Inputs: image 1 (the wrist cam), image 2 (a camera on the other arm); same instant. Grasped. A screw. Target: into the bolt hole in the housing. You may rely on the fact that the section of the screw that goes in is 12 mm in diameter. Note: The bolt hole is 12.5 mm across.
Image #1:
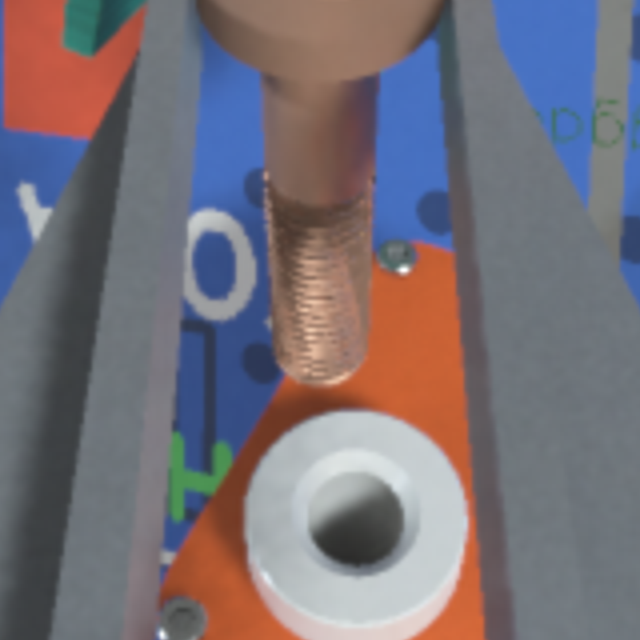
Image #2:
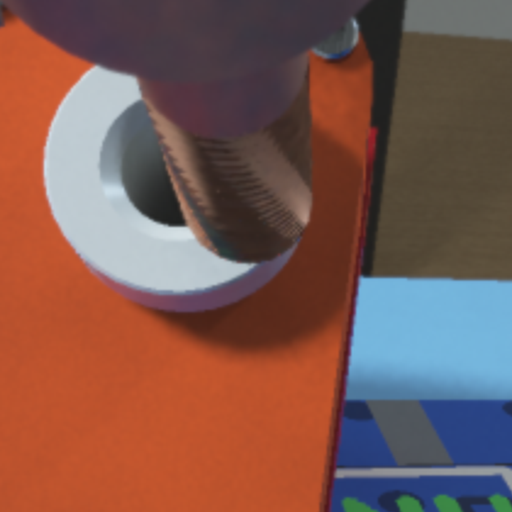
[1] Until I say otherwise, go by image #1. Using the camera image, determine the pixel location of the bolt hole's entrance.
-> (356, 511)
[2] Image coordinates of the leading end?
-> (320, 345)
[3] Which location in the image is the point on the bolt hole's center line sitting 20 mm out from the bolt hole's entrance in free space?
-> (360, 438)
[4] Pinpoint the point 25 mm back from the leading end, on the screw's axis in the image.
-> (320, 225)
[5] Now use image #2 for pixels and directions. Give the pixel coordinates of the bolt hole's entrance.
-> (177, 165)
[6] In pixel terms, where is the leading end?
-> (248, 203)
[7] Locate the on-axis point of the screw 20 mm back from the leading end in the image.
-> (235, 133)
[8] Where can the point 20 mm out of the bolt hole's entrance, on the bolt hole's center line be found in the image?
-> (153, 97)
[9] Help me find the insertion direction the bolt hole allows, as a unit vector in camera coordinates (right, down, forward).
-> [-0.06, 0.10, 0.99]
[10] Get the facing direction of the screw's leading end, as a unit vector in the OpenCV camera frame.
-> [-0.07, 0.09, 0.99]
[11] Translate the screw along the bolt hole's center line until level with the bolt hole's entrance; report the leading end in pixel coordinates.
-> (259, 256)
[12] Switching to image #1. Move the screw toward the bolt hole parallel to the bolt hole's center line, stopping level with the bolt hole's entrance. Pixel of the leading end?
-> (319, 420)
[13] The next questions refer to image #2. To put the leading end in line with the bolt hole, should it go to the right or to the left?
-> Left
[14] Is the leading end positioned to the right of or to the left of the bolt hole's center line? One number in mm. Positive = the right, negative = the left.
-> 6
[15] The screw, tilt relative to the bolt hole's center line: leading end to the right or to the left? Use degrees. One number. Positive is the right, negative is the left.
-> 0
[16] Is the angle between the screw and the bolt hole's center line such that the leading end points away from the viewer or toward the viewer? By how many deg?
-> 1° away
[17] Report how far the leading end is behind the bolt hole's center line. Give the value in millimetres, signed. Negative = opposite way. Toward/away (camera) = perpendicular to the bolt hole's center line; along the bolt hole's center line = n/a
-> -12
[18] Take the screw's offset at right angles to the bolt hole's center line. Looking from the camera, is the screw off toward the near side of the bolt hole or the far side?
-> Near side
